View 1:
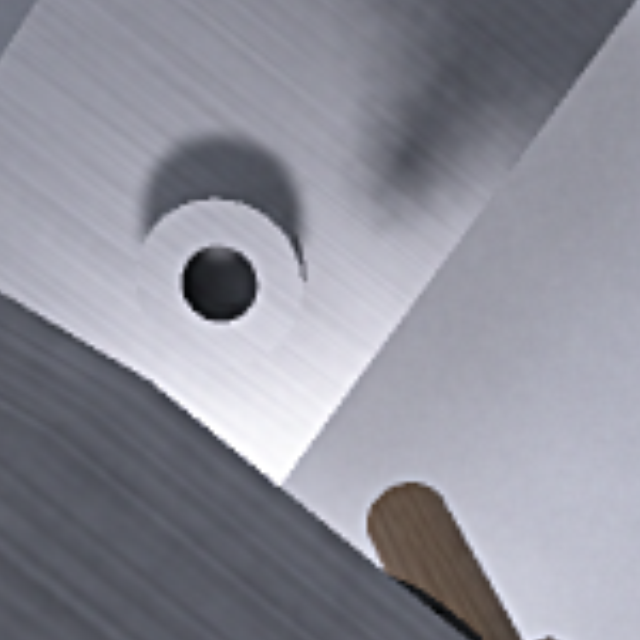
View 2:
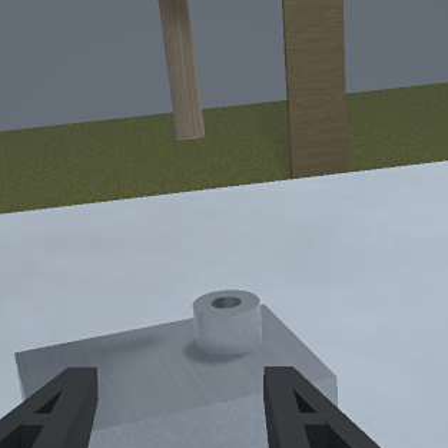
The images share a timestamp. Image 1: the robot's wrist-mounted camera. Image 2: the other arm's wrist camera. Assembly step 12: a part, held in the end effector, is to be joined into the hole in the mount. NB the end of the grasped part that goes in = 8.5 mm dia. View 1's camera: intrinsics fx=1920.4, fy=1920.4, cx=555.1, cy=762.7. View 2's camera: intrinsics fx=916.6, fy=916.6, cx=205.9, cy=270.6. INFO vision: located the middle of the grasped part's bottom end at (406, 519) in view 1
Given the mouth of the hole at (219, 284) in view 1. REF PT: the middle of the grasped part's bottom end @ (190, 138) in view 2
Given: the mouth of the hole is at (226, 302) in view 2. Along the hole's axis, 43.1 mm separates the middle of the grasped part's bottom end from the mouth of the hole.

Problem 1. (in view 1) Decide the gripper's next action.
Tilt the part's rear end 11° left and 10° up in the image, pivoting on its leading end. Move the part 20.2 mm left and 16.9 mm up in the image. Then slide it straight in.
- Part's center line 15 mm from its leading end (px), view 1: (441, 586)
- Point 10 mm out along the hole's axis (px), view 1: (214, 298)
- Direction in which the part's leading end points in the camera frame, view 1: [-0.28, -0.53, 0.80]
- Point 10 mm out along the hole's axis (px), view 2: (223, 270)
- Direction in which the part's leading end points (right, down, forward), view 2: [0.13, 0.99, 0.10]
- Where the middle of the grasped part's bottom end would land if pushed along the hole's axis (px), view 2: (202, 273)
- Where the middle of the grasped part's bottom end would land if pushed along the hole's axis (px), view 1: (396, 422)

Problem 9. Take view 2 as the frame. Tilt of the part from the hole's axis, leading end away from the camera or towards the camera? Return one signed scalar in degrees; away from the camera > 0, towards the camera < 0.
-15

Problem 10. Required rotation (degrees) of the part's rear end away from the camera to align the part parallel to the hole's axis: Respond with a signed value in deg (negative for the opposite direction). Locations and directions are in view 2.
-15
